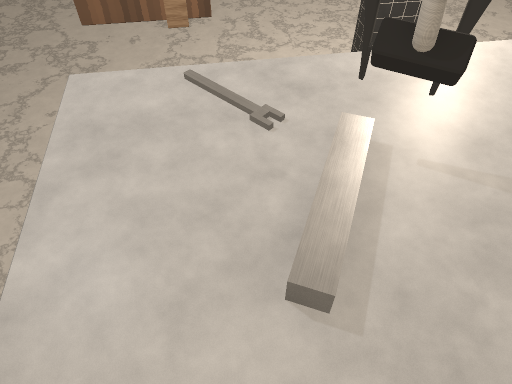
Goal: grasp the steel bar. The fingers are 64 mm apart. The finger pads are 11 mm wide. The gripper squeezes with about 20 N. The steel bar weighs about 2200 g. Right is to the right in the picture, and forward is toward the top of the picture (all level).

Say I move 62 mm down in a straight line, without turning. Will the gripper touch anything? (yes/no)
yes
